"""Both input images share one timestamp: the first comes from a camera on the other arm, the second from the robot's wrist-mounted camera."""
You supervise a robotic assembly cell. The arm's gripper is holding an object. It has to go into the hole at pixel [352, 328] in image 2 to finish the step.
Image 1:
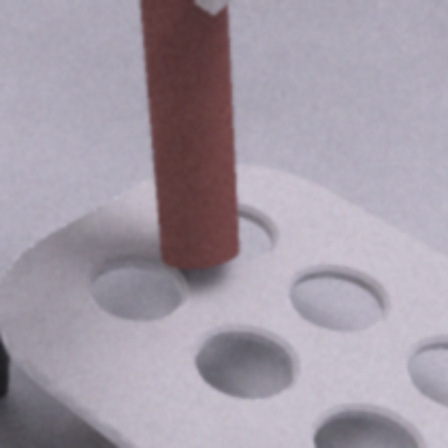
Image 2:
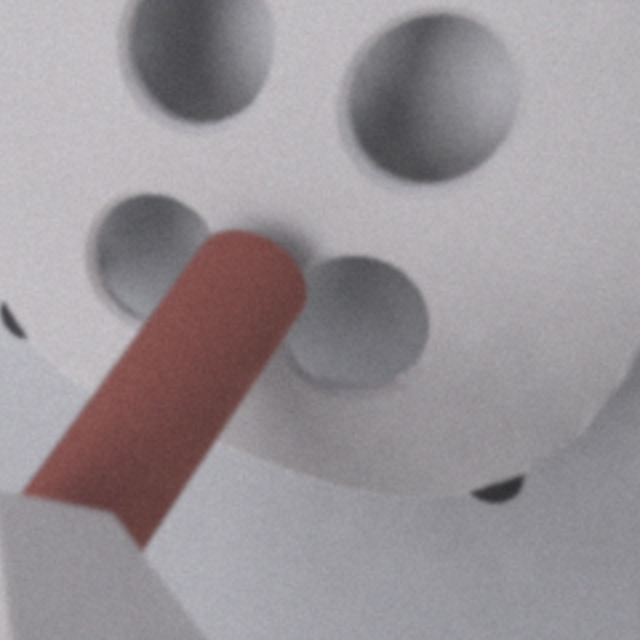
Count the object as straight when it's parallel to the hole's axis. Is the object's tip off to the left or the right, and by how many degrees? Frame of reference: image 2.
The right, 7°

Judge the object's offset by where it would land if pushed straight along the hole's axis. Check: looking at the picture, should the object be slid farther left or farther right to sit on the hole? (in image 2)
Farther right

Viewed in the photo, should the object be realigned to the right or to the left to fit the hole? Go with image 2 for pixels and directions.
Right

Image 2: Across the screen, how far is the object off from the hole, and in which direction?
9.0 mm to the left

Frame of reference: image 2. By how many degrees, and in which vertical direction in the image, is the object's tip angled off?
21° up

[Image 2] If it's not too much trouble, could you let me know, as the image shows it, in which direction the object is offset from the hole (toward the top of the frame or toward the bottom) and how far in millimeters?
Toward the top of the frame, 3.5 mm

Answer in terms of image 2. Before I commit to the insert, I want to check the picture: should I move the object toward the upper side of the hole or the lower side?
Move it toward the lower side in the picture.
